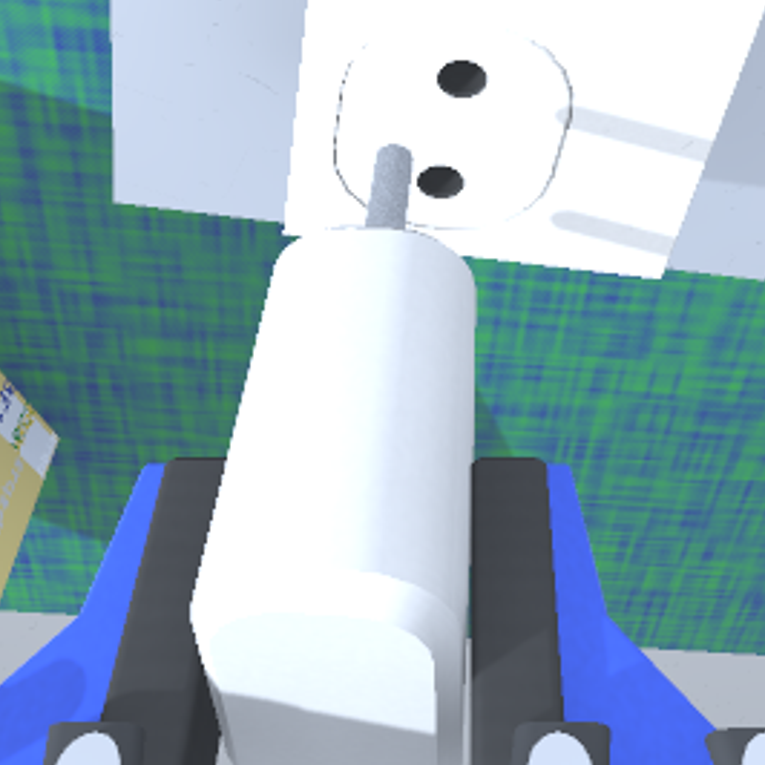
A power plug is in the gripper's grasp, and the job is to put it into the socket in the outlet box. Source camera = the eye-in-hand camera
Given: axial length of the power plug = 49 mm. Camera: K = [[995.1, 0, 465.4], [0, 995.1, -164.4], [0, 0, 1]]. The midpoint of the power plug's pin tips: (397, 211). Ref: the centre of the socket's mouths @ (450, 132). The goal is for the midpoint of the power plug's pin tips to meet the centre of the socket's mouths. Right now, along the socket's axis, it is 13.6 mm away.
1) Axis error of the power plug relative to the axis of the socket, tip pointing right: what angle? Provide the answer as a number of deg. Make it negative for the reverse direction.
2
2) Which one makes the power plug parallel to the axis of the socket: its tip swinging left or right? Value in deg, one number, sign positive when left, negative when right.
2
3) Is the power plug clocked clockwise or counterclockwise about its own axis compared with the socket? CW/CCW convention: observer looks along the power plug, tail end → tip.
counterclockwise
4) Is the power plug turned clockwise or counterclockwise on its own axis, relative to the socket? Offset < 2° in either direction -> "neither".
counterclockwise
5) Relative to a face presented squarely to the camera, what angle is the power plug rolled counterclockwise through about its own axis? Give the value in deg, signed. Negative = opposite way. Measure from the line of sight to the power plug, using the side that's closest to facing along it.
7
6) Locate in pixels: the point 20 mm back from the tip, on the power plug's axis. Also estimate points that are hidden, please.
(377, 368)
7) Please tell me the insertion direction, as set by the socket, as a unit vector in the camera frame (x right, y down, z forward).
[0.01, -0.48, 0.88]
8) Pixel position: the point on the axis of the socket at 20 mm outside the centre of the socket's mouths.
(446, 261)
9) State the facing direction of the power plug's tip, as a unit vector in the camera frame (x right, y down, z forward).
[0.04, -0.48, 0.88]
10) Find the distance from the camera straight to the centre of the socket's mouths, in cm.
13.8 cm
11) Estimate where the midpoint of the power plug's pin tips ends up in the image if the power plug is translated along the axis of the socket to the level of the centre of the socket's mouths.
(405, 128)
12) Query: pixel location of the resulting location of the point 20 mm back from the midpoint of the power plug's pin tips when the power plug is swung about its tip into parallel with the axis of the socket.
(383, 369)
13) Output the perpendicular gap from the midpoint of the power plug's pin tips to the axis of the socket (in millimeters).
6.1
